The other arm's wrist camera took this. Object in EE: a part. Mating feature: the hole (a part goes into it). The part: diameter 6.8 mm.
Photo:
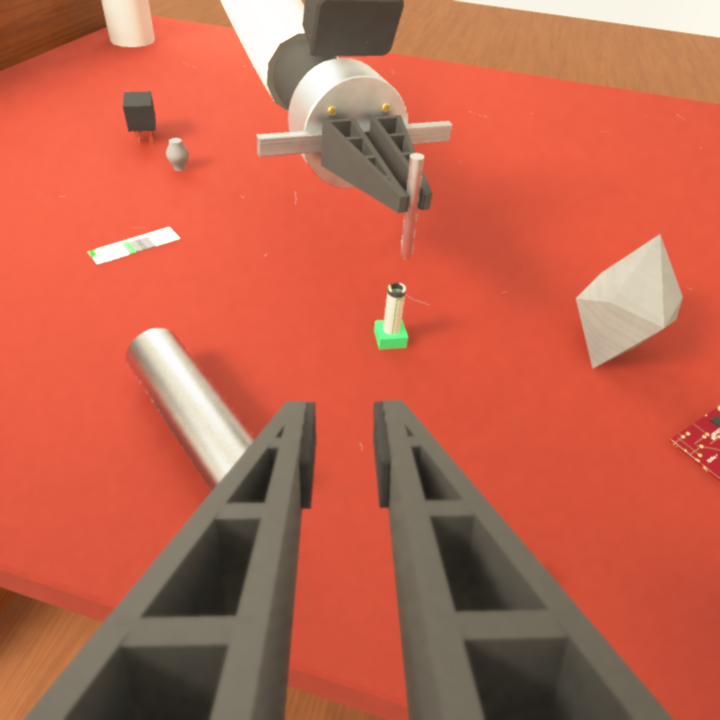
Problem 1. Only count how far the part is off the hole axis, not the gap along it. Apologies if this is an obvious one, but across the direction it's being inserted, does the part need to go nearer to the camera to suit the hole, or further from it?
further
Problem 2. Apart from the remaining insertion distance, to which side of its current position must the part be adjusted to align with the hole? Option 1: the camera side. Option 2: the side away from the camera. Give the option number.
2
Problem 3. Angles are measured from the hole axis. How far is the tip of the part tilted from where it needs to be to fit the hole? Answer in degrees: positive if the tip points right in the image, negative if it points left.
+2°
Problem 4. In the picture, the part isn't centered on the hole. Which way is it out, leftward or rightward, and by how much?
Rightward, 3 mm
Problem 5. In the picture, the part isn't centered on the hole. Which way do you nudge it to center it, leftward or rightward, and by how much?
Leftward, 3 mm
